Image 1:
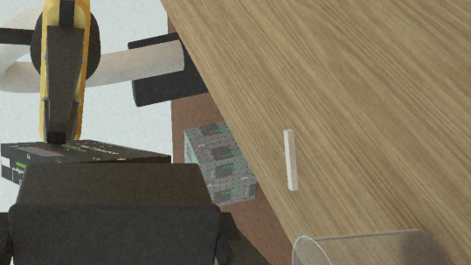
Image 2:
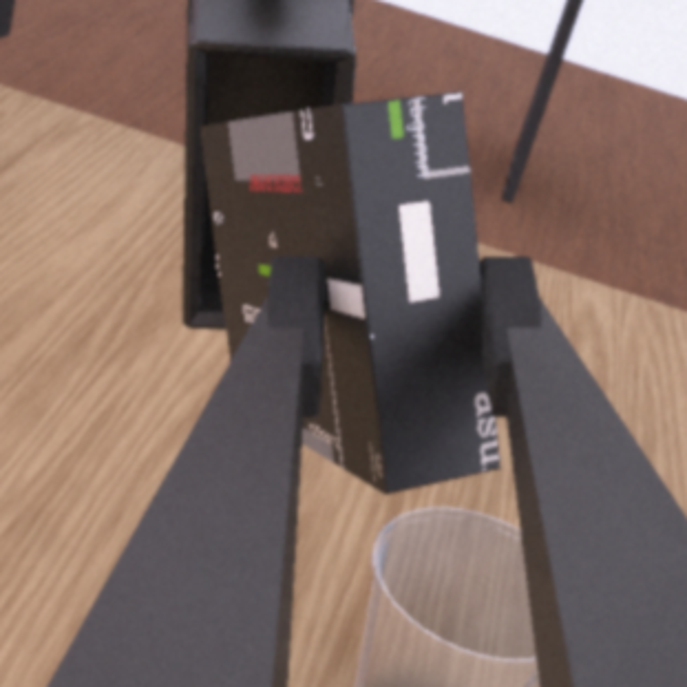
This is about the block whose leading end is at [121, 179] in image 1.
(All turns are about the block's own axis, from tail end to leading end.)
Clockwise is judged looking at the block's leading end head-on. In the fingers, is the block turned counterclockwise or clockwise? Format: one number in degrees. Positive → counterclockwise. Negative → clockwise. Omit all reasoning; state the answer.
-7

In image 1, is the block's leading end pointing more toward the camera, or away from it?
toward

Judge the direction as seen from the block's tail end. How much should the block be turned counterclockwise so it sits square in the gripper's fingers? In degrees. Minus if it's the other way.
-7
